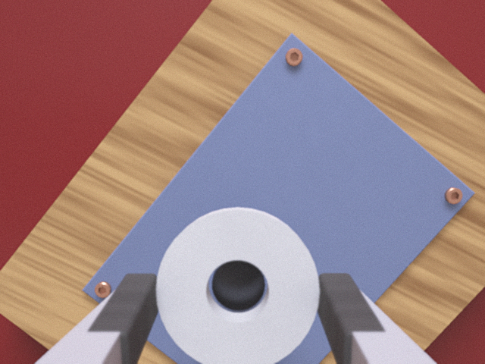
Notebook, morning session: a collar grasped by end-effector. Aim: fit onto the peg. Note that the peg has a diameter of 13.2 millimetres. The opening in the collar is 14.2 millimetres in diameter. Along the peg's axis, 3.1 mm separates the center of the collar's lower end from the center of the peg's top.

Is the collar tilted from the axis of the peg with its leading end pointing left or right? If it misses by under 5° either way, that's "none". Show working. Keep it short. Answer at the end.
Leading end at (238, 283)
10 mm back along its center line: (237, 296)
If it were straight, that would be at (237, 300)
The difference has a component of 0.7 px left
At about 4.64 px/mm, that's 0.7 / 4.64 = 0.2 mm
Its rear end leans asin(0.2 / 10) = 1° that way, so its leading end points right
Final answer: none
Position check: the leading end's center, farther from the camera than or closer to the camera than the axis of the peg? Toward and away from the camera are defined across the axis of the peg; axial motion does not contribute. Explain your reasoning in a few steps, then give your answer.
Leading end at (238, 283), peg at (238, 285)
Gap along the axis ≈ 3.1 mm
Pushed straight on, it lands at (238, 279)
Its miss has a component of 6.0 px closer to the camera
Scale that way ≈ 3.9 px/mm
Offset = 6.0 / 3.9 = 1.5 mm
Final answer: Closer
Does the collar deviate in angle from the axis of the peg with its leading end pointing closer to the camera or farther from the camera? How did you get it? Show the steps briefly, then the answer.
Leading end at (238, 283)
10 mm back along its center line: (237, 296)
If it were straight, that would be at (237, 300)
The difference has a component of 4.2 px closer to the camera
At about 4.45 px/mm, that's 4.2 / 4.45 = 0.9 mm
Its rear end leans asin(0.9 / 10) = 5° that way, so its leading end points farther from the camera
Final answer: Farther
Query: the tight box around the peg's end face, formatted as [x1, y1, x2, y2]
[211, 259, 265, 310]
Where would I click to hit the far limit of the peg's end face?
(237, 310)
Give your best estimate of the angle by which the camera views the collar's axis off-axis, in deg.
15°
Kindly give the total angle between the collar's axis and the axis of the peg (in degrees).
5°
